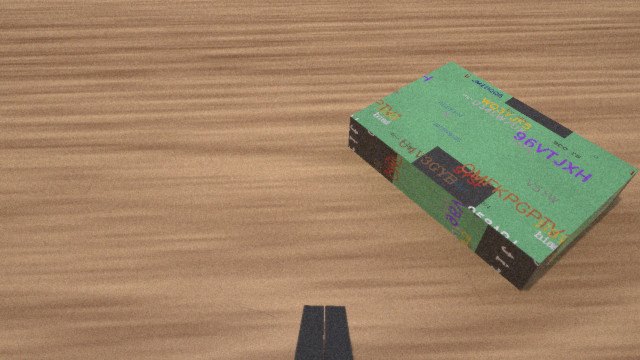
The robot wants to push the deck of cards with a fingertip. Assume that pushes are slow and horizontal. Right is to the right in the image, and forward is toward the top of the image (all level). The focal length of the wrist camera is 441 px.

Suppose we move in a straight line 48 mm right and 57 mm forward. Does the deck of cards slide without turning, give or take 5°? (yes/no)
yes

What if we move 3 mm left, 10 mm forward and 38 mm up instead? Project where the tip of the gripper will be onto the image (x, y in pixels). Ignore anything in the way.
[310, 227]

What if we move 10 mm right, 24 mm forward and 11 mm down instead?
[354, 281]

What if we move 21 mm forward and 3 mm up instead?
[323, 267]
